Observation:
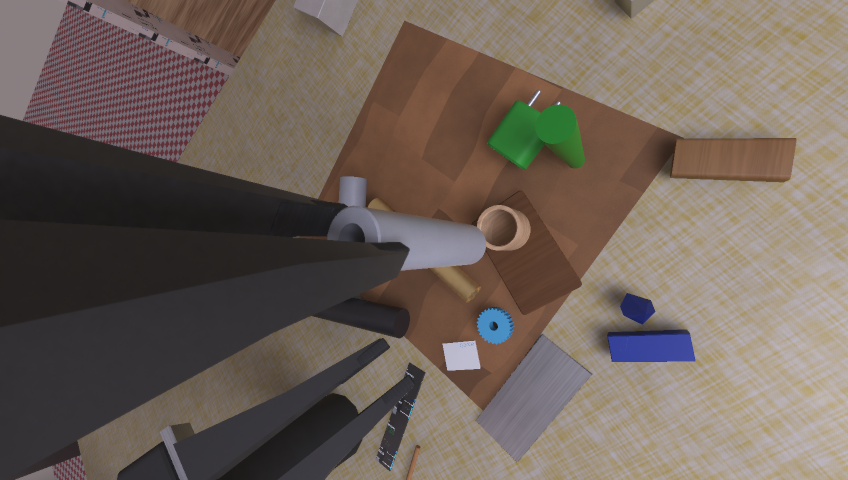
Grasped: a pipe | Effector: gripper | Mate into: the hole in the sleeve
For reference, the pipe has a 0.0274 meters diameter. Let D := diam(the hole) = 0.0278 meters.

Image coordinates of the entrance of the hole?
(498, 227)
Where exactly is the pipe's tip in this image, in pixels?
(466, 244)
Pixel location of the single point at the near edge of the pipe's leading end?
(485, 246)
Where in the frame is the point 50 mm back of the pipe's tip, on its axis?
(432, 243)
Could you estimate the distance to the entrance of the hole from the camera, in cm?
28.1 cm
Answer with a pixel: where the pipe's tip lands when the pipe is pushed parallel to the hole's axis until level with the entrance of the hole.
(486, 245)
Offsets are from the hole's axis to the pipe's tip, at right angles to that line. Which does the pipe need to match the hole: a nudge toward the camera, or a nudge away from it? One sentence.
It needs a nudge toward the camera.
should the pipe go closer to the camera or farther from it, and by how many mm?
closer to the camera, 8 mm
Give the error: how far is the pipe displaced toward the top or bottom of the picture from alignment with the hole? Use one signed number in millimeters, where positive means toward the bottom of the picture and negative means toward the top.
+14 mm
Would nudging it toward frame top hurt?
No
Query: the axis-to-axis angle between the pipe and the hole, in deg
0°
